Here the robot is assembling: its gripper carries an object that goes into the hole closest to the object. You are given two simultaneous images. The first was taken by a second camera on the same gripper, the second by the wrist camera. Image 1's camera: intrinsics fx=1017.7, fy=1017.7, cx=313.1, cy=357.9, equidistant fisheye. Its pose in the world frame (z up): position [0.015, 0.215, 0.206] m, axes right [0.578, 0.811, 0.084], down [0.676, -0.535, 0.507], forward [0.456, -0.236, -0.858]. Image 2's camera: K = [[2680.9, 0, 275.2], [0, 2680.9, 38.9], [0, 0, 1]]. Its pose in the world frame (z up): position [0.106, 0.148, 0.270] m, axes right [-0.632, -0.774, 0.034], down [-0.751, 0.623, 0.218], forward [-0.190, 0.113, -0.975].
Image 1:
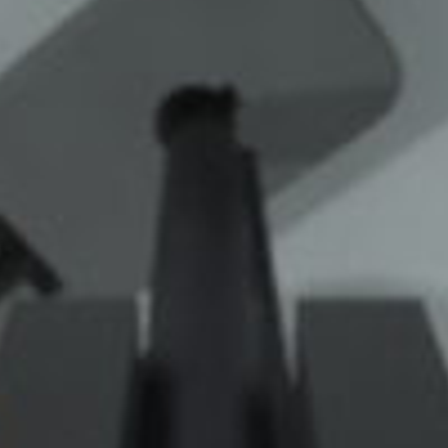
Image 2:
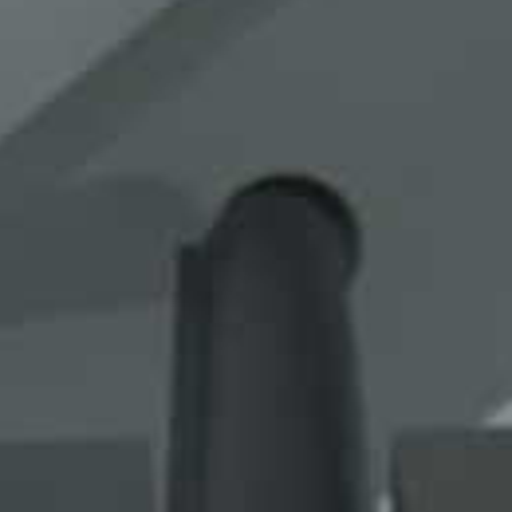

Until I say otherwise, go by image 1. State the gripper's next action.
Turn the object 38° counterclockwise, as seen from its rear end. Move the object 1.6 mm left and 1.9 mm closer to the camera. Then guide it straight in.
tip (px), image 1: (203, 156)
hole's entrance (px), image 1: (195, 124)
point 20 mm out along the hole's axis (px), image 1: (192, 168)
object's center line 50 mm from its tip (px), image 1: (204, 309)
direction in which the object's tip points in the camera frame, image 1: [-0.10, -0.49, 0.87]
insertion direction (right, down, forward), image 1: [-0.08, -0.51, 0.86]
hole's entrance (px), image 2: (286, 247)
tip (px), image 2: (271, 259)
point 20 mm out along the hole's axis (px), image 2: (296, 324)
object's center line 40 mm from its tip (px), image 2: (283, 455)
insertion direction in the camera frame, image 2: [-0.03, -0.22, 0.98]
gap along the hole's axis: 9.5 mm
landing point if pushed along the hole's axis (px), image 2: (268, 225)
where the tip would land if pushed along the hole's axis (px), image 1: (204, 136)
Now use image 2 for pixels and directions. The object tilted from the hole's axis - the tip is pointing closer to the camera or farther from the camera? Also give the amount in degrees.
closer, 1°
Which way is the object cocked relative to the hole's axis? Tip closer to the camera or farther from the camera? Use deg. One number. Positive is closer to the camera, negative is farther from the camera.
1
